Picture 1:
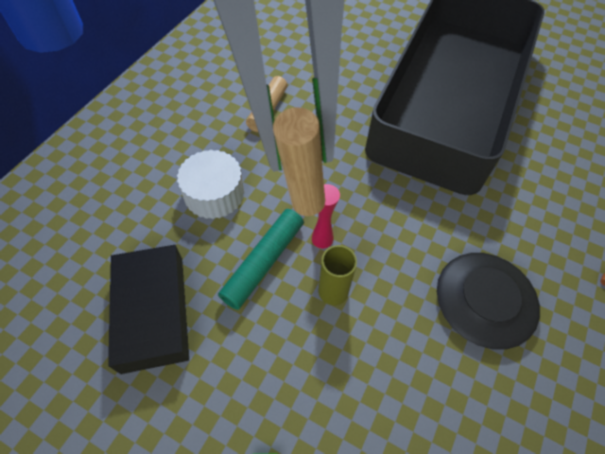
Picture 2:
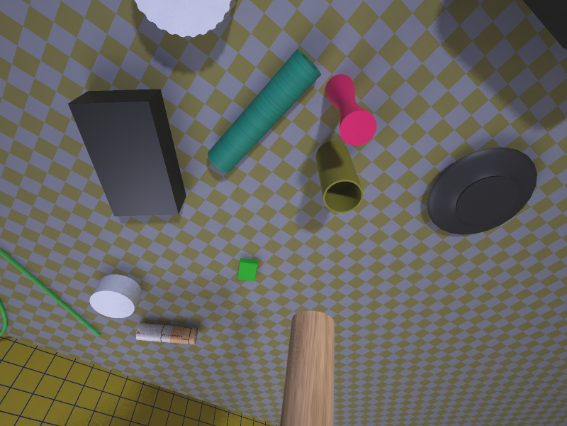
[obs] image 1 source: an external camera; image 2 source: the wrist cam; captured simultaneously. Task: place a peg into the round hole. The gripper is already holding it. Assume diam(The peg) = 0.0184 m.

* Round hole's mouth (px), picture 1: [339, 260]
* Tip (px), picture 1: [308, 200]
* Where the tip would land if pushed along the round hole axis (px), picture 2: [302, 202]
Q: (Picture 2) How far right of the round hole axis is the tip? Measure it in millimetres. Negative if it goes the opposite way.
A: -26.3
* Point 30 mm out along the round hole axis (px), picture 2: [350, 226]
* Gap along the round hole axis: 90.3 mm
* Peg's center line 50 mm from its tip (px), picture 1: [299, 150]
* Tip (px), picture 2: [312, 322]
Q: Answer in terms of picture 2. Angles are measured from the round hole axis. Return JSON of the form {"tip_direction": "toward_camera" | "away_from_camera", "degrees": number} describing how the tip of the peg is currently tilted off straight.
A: {"tip_direction": "toward_camera", "degrees": 5.0}
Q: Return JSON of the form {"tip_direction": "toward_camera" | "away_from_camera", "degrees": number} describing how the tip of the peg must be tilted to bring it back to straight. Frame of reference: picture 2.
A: {"tip_direction": "away_from_camera", "degrees": 5.0}
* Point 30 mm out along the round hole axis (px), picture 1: [343, 240]
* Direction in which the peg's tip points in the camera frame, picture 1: [0.07, 0.40, 0.91]
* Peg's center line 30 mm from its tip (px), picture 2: [308, 397]
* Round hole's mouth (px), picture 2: [343, 196]
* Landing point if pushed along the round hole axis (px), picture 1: [305, 271]
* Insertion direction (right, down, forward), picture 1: [-0.03, 0.52, 0.85]
